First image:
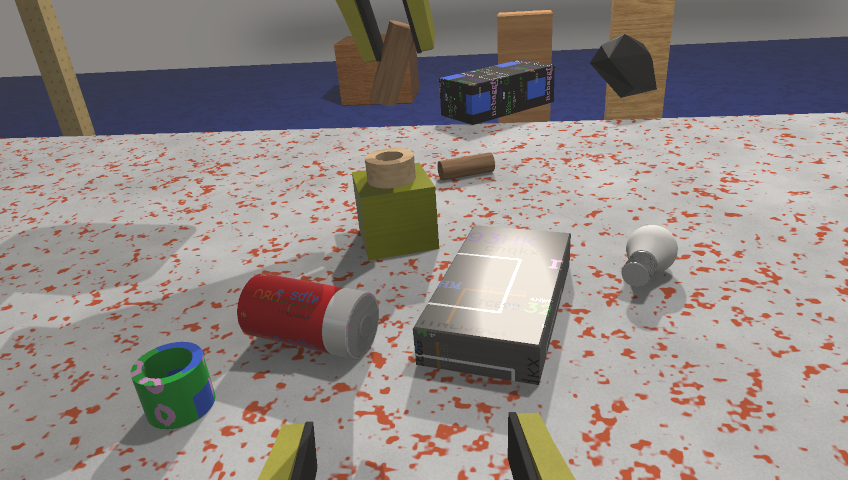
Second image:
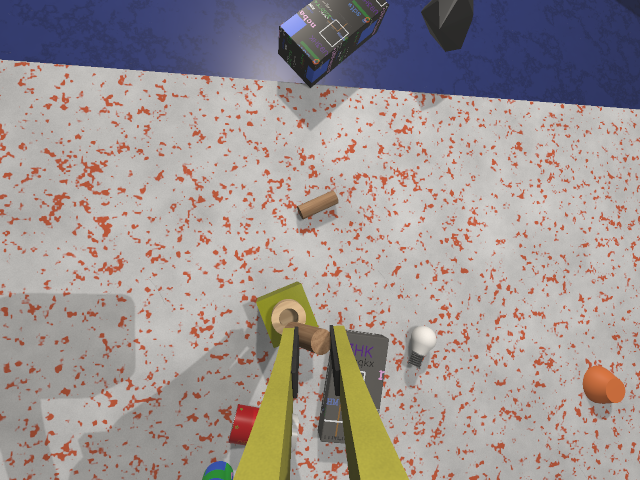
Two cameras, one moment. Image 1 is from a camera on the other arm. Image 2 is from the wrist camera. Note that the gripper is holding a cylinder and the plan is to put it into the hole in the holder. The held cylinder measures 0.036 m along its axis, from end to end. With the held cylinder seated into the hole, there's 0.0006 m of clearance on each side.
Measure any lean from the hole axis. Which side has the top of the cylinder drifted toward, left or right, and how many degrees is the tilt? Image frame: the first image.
Right, 21°

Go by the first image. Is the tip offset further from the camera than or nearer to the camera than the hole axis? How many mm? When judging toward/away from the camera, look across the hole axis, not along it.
Nearer, 3.8 mm
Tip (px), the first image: (382, 100)
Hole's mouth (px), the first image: (389, 156)
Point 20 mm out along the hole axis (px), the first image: (385, 116)
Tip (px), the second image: (292, 332)
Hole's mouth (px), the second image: (288, 318)
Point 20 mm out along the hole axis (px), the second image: (290, 323)
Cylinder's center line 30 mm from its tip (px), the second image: (316, 340)
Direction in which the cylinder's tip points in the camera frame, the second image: [-0.50, 0.14, 0.85]
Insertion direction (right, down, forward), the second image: [-0.17, 0.09, 0.98]
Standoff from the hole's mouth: 28.6 mm
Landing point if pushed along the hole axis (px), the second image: (289, 323)
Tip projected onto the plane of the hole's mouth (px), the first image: (388, 158)
